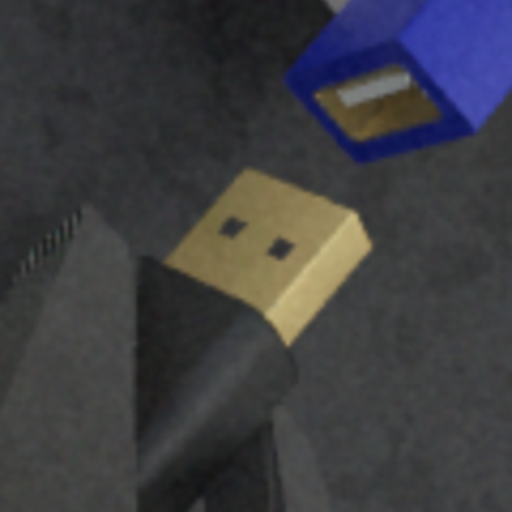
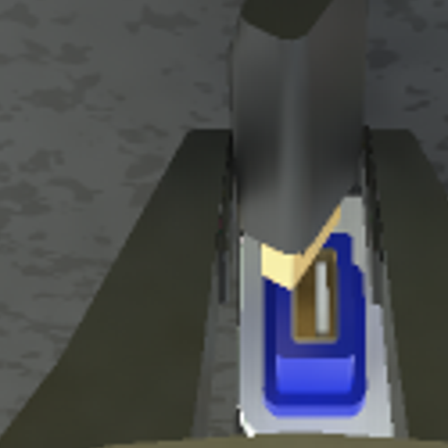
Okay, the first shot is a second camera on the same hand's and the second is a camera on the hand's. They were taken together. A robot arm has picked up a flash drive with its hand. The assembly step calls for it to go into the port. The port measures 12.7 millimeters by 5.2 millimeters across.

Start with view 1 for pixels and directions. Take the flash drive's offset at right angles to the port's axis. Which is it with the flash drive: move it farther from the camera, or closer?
Move it closer to the camera, 2.8 mm.
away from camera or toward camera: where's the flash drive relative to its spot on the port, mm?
away from camera, 2.8 mm
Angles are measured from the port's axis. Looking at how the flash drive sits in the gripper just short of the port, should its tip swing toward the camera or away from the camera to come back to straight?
Its tip should swing 5.0° away from the camera.
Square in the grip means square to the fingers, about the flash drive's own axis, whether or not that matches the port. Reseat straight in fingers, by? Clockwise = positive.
-30.7°
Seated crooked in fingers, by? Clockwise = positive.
+30.7°
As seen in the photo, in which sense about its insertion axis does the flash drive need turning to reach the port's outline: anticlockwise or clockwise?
anticlockwise
